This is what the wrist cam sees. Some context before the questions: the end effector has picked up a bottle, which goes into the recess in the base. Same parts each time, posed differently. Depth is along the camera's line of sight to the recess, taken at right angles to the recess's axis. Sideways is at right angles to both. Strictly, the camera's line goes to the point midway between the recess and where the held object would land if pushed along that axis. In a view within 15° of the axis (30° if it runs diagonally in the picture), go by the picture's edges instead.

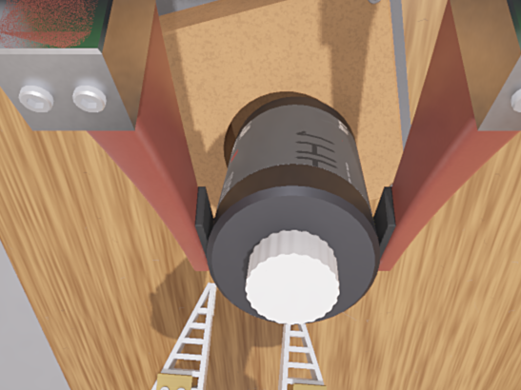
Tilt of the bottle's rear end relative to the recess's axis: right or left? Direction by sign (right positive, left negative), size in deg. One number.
-1
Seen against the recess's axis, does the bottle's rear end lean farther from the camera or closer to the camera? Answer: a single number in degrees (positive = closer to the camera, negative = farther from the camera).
2
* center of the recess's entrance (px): [286, 153]
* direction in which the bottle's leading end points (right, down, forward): [0.03, -0.60, 0.80]
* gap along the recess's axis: 1.2 mm

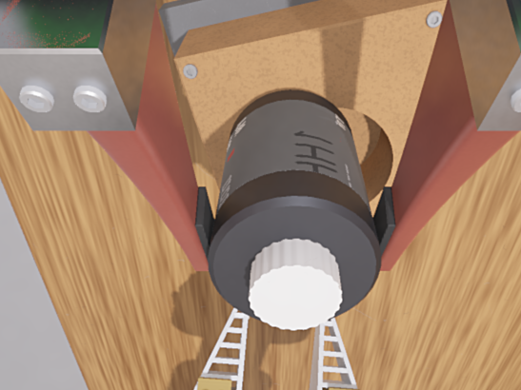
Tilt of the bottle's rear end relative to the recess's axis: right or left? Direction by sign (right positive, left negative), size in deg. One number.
0
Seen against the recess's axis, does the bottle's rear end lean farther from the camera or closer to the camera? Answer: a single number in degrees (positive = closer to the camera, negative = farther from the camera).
0
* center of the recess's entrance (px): [331, 166]
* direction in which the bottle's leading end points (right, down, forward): [0.00, -0.65, 0.76]
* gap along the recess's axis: 2.0 mm

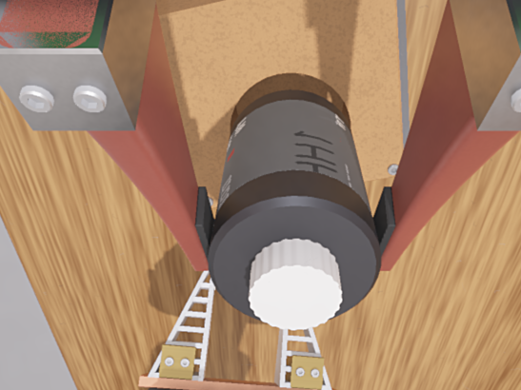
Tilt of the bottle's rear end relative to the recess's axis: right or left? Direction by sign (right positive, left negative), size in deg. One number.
0
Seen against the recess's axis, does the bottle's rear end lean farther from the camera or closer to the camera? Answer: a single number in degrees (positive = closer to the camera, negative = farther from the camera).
0
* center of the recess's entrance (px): [290, 133]
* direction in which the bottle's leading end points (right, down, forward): [0.00, -0.65, 0.76]
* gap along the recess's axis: 14.9 mm

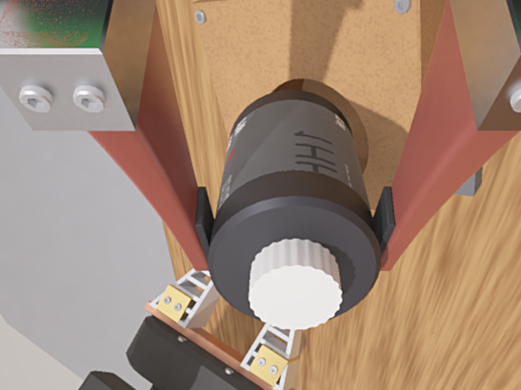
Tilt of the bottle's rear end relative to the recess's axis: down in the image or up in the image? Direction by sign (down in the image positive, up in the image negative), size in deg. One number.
22
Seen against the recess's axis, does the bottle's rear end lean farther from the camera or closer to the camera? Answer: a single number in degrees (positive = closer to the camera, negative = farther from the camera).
26
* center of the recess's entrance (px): [312, 139]
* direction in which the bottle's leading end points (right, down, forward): [0.00, -0.65, 0.76]
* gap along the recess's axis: 14.6 mm

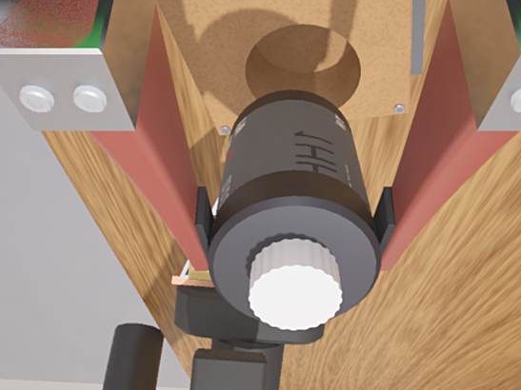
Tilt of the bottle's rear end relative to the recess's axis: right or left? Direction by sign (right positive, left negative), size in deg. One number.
2
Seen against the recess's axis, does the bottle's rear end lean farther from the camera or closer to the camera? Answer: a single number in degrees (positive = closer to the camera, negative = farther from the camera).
21
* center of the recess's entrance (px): [302, 76]
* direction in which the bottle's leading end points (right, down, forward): [0.00, -0.65, 0.76]
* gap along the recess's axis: 47.1 mm

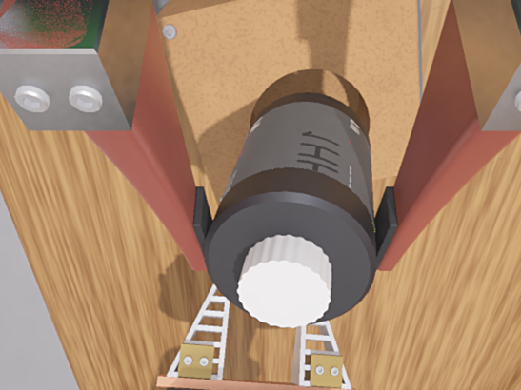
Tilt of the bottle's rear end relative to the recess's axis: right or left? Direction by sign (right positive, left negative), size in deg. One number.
-8
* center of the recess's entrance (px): [309, 130]
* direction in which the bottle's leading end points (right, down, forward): [0.12, -0.63, 0.77]
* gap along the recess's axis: 17.9 mm

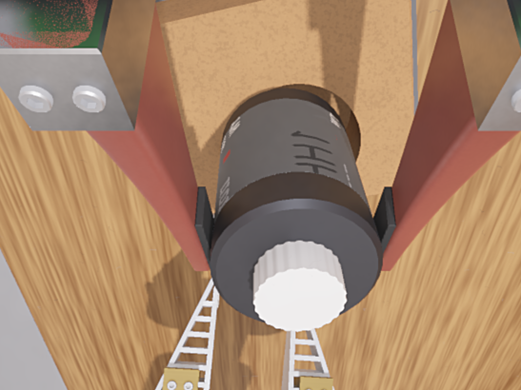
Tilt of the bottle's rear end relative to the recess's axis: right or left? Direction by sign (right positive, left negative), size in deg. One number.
2
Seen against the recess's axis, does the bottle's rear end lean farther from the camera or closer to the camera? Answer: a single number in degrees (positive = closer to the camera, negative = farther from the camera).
-1
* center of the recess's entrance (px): [297, 146]
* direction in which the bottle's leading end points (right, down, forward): [-0.05, -0.66, 0.75]
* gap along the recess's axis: 1.0 mm

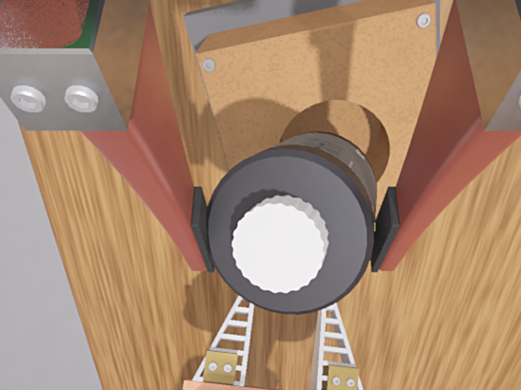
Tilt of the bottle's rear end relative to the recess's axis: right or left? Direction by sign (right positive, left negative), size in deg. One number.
-7
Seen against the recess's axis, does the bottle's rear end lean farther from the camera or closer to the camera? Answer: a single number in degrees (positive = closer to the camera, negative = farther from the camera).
19
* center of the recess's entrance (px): [333, 155]
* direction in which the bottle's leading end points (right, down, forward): [0.20, -0.31, 0.93]
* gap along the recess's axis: 25.8 mm
